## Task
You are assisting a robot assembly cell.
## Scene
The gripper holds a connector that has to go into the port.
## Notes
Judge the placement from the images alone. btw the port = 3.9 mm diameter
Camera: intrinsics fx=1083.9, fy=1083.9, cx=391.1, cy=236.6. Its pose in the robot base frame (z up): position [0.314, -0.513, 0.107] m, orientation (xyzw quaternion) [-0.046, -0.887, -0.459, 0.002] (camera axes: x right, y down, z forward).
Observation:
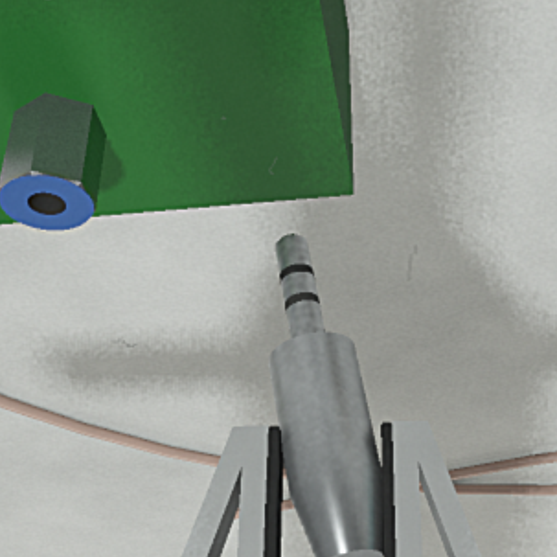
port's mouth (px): [46, 203]
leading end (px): [290, 240]
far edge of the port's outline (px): [47, 214]
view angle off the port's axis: 54°
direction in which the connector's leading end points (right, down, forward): [-0.20, -0.80, 0.56]
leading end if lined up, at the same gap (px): [44, 219]
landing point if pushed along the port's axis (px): [290, 225]
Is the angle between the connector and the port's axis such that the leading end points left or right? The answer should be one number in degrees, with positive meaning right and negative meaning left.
-9
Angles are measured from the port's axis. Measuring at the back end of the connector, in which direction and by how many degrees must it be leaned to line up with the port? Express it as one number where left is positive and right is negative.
+9°
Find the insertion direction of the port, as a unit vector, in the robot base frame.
[0.00, 0.00, -1.00]
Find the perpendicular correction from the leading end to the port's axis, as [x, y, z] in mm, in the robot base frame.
[23.9, -7.2, 0.0]
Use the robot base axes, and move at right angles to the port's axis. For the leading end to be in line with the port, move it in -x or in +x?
+x
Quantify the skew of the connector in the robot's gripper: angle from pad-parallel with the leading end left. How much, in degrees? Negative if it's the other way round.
10
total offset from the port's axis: 25 mm
